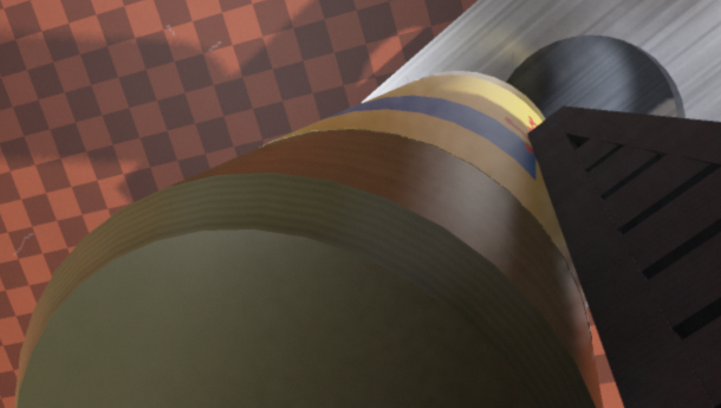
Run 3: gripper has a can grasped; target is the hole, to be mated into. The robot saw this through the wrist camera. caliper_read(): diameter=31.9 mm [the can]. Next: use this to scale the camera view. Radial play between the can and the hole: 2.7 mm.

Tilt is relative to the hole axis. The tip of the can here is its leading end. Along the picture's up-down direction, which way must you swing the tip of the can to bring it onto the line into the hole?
Upward
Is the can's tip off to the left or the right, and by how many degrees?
The right, 3°
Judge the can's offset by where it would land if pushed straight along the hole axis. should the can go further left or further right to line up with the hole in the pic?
further right
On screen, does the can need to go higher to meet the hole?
Yes
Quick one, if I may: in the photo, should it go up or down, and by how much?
Up, 2 mm
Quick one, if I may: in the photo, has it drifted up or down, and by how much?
Down, 2 mm
